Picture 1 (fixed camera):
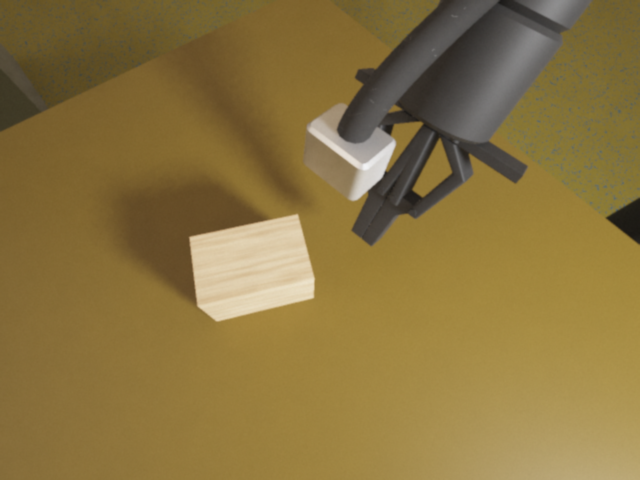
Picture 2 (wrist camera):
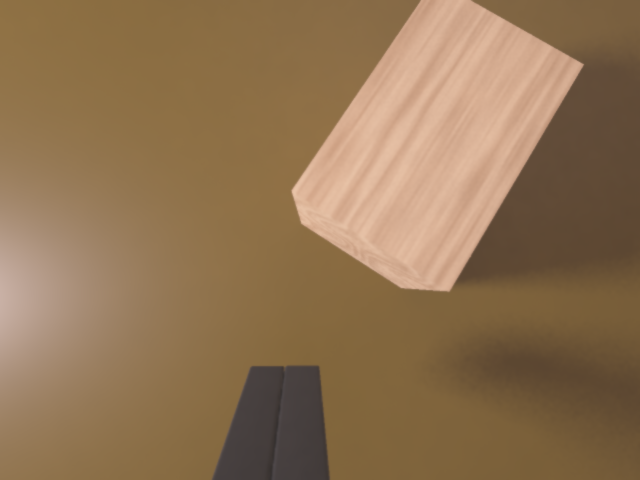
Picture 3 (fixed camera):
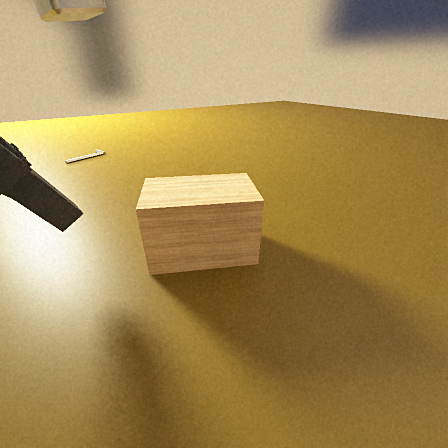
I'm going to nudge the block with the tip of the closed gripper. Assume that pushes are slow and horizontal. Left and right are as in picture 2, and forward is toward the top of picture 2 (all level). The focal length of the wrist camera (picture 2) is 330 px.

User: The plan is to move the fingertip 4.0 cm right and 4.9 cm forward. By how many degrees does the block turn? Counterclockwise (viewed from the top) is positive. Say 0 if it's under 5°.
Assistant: 14

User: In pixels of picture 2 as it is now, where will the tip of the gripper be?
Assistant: (415, 223)

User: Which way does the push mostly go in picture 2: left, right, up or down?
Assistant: up

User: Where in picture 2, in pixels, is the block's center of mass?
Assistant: (415, 159)

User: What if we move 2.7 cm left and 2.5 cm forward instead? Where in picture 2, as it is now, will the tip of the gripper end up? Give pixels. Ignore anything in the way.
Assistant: (195, 300)

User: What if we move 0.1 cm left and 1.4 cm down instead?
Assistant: (288, 374)

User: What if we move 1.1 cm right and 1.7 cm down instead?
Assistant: (323, 372)
